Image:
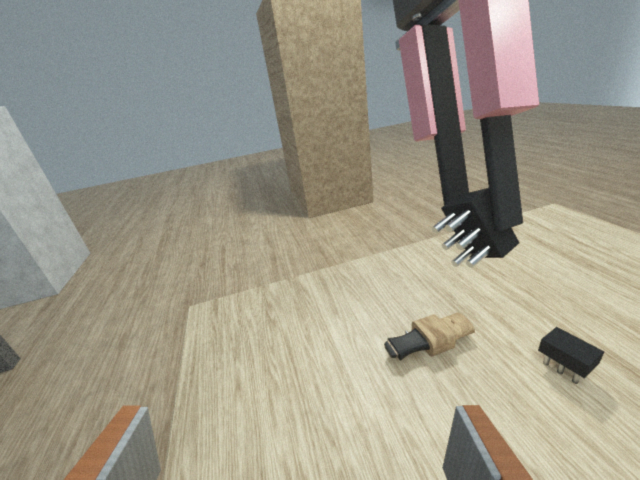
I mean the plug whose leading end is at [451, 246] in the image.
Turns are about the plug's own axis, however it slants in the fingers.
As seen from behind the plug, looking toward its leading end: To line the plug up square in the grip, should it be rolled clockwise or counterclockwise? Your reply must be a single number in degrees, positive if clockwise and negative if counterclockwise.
-8

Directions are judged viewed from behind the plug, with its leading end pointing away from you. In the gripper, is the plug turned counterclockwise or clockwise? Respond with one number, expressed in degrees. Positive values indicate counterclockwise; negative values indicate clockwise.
-8

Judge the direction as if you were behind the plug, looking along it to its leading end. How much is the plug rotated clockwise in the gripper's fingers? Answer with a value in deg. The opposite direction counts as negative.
8

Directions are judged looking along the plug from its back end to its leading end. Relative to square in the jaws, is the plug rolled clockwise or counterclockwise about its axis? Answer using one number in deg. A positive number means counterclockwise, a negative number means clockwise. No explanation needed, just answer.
-8
